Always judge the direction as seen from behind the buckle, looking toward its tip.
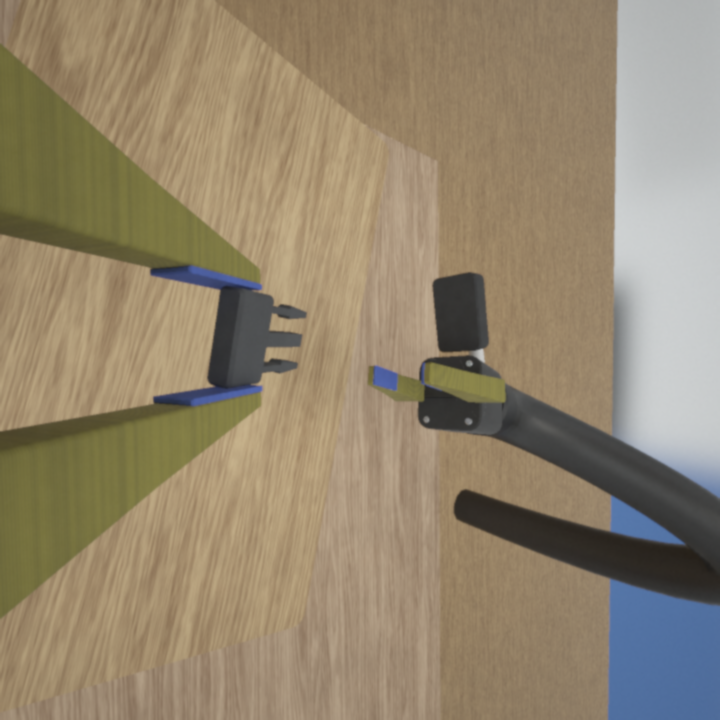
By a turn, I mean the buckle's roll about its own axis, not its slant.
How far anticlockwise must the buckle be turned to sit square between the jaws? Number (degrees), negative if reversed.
11
